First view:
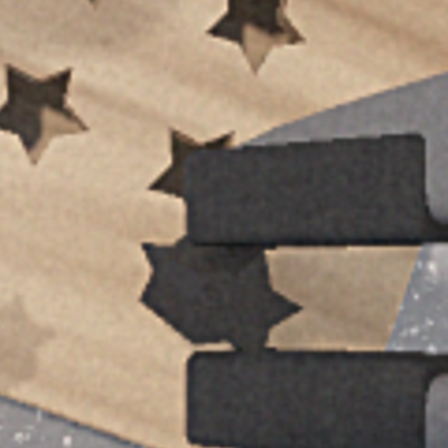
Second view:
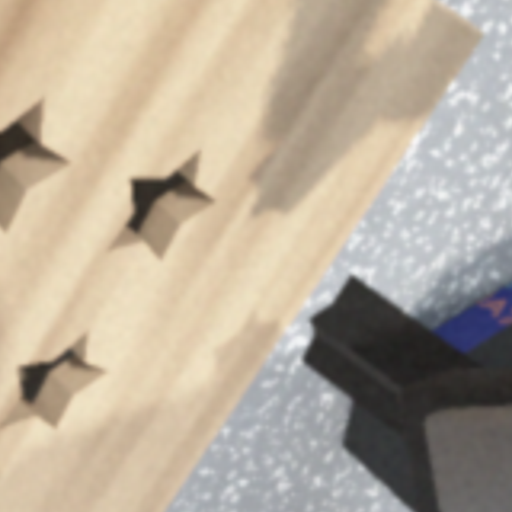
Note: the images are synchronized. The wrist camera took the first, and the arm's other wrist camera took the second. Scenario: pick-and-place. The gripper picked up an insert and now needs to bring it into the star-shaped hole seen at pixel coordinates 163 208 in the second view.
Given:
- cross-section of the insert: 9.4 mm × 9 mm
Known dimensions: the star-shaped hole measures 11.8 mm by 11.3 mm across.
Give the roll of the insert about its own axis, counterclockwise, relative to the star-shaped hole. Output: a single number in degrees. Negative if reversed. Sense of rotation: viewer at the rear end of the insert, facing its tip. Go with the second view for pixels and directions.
+20

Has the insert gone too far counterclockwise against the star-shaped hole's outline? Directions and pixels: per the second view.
Yes

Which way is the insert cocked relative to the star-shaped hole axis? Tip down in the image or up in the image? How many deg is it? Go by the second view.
down, 5 deg

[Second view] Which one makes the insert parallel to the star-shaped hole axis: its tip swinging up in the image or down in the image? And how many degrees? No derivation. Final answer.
up, 5 deg

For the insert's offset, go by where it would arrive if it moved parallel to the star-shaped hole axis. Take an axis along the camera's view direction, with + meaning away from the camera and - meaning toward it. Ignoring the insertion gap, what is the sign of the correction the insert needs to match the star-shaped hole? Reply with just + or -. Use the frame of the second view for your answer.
-

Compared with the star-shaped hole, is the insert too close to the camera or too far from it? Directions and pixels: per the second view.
Too far

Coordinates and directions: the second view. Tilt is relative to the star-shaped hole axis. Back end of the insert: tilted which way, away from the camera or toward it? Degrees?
Away from the camera, 5°

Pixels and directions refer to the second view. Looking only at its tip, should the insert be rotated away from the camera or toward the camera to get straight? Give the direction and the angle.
Away from the camera, 5°
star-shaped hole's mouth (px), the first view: (200, 174)
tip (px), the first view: (179, 271)
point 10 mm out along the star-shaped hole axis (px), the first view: (219, 165)
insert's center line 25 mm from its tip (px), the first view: (241, 306)
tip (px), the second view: (333, 317)
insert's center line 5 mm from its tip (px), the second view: (376, 348)
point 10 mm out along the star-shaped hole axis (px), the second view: (240, 278)
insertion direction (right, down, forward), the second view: [-0.70, -0.63, 0.33]
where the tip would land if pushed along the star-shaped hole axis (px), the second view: (240, 233)
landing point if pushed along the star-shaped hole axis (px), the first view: (157, 273)

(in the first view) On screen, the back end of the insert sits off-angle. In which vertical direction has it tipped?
Down

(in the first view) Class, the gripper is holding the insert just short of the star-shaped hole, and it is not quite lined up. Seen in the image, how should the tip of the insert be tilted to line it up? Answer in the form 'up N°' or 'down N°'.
down 7°
